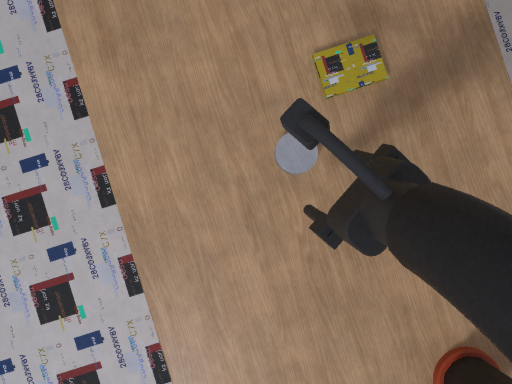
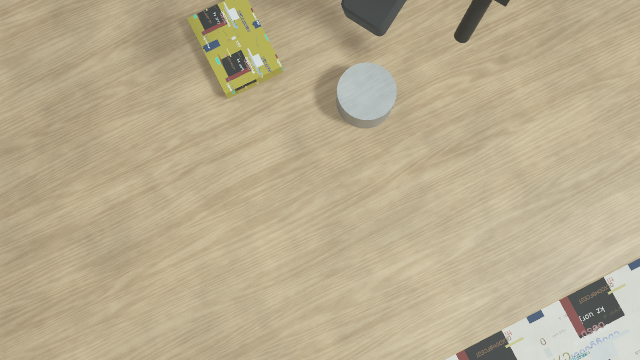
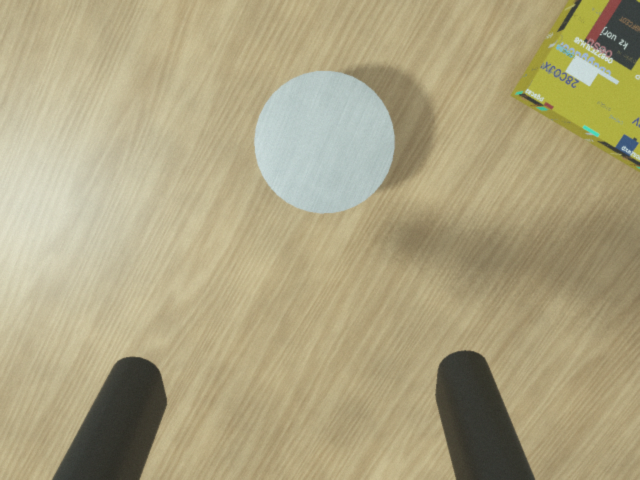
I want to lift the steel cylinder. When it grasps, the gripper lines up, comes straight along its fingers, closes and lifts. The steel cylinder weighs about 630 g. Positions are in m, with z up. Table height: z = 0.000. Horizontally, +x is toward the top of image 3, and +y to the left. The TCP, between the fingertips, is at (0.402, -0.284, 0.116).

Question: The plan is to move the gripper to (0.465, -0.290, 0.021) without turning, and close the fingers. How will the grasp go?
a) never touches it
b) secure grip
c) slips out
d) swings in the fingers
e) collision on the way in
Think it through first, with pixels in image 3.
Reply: Open fingertips: (239, 140) and (411, 134)
Their height above the table: 0.021 m
Way in: clear.
The fingers overlap it by 0.014 m from their tips.
Width at the pads: 0.056 m
Once gripped, the pads press on it head-on.
Weight: about 630 g
Center of mass: (324, 142)
The pads can hold that.
Answer: b
